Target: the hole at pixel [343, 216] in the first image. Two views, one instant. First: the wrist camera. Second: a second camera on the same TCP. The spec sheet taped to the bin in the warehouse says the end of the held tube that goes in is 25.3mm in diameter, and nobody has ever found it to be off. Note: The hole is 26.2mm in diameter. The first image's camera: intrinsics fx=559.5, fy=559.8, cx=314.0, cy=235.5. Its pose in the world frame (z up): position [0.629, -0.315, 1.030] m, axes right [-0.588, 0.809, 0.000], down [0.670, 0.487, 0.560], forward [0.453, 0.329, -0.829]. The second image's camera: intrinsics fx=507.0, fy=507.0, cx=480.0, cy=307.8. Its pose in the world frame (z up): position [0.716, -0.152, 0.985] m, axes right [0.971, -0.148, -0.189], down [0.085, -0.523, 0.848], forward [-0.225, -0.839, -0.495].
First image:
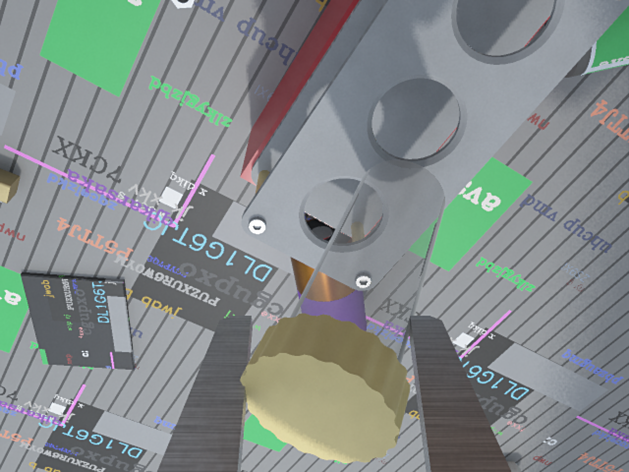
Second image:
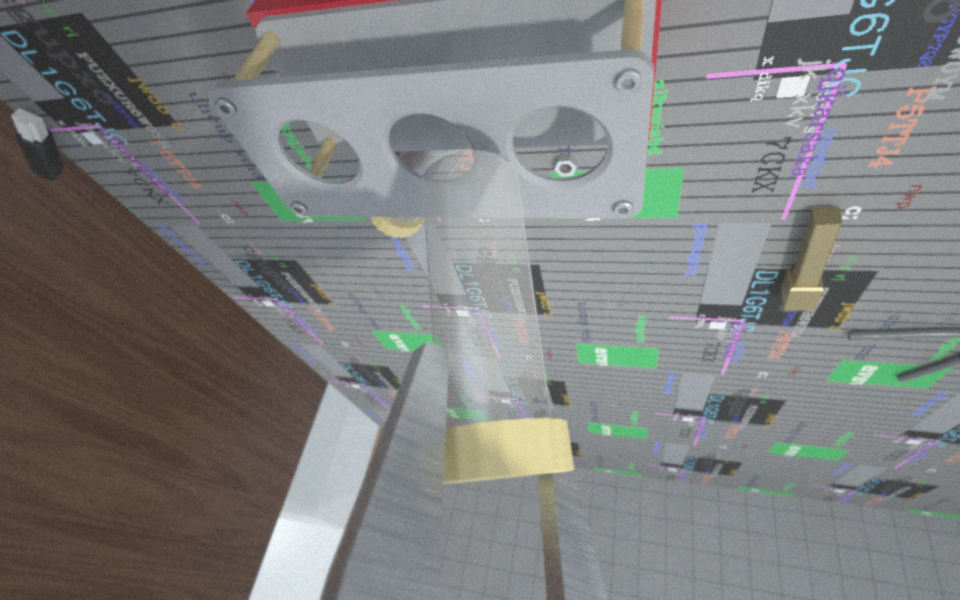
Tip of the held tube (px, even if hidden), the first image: [401, 196]
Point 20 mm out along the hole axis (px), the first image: [346, 251]
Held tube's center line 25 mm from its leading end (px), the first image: [381, 248]
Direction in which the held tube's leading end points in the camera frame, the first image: [0.33, -0.59, 0.74]
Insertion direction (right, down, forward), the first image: [0.00, -0.56, 0.83]
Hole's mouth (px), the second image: [558, 150]
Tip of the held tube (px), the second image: [469, 177]
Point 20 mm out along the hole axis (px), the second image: [549, 204]
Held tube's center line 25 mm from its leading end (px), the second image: [478, 262]
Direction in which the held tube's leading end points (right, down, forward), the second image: [-0.10, -0.94, 0.33]
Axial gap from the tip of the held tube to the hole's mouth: 14.6 mm
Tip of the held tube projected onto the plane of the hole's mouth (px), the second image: [479, 139]
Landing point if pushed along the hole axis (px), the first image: [395, 173]
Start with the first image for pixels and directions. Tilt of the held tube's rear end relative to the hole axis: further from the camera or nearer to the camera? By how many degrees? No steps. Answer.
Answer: Further, 0.3°
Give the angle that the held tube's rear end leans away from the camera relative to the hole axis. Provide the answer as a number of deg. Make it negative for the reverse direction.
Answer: 0.3
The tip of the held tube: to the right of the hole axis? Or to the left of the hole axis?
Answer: Right
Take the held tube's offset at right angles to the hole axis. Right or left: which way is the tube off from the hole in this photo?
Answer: It's off to the right.
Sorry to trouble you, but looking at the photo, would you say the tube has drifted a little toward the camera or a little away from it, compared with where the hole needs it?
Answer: toward
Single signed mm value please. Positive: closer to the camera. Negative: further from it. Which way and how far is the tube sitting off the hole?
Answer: 12.4
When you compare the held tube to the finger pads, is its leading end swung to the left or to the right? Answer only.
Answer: Right
